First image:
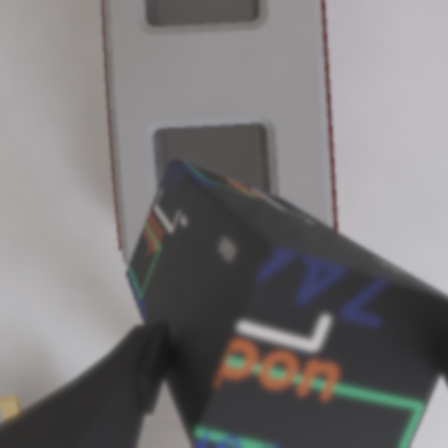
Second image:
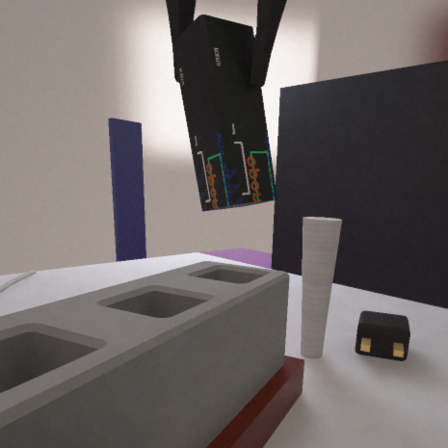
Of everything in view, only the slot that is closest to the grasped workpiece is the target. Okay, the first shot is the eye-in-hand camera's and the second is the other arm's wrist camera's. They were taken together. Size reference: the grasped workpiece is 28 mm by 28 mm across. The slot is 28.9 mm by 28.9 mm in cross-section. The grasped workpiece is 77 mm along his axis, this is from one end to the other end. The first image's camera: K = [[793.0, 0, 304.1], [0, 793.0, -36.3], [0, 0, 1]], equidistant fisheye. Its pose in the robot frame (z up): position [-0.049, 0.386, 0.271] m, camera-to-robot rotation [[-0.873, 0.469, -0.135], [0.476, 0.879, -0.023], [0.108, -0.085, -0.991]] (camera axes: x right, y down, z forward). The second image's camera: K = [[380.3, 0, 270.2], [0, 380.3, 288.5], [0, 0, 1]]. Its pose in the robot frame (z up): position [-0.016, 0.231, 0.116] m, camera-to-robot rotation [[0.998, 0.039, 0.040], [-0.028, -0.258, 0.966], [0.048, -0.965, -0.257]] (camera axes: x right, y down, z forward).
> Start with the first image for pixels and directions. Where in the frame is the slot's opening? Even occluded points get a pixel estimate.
(212,183)
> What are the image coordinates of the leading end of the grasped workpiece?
(208,240)
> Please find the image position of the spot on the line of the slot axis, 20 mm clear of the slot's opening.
(212,199)
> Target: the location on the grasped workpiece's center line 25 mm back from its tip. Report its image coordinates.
(235,271)
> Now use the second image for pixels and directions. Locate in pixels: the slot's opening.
(229,273)
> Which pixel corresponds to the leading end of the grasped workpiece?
(239,205)
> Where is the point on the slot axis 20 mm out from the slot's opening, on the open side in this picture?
(230,233)
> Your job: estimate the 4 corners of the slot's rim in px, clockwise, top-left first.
(188,274), (220,265), (267,271), (242,283)
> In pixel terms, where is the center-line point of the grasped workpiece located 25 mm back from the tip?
(231,153)
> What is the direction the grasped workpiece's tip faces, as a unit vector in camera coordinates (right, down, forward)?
[0.15, 0.97, 0.18]
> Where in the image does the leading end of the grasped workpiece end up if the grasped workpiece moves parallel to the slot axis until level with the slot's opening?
(237,271)
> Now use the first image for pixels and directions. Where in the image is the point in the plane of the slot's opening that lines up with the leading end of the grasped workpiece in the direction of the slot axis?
(209,206)
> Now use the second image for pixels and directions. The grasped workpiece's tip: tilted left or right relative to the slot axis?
right
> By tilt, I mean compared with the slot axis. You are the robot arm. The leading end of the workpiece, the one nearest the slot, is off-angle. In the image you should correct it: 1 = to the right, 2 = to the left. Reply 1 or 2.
2
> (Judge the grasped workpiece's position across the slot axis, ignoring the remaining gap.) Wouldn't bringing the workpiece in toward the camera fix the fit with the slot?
Yes
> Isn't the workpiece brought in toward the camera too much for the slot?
No
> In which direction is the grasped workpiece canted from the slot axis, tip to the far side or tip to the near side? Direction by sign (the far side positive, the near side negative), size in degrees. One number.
-5
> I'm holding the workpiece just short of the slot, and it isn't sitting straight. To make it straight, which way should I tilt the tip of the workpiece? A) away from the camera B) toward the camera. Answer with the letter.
A
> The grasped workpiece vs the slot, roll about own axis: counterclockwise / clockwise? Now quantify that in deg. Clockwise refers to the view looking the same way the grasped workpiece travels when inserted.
clockwise, 26°
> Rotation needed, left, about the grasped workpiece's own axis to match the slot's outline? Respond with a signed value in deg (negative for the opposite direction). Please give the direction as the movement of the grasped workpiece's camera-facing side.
-26
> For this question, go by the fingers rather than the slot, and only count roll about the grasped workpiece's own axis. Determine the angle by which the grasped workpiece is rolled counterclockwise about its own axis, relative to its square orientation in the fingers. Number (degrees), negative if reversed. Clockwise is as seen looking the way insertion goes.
-26
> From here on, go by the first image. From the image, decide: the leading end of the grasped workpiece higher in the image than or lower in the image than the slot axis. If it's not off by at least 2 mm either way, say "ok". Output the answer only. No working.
lower
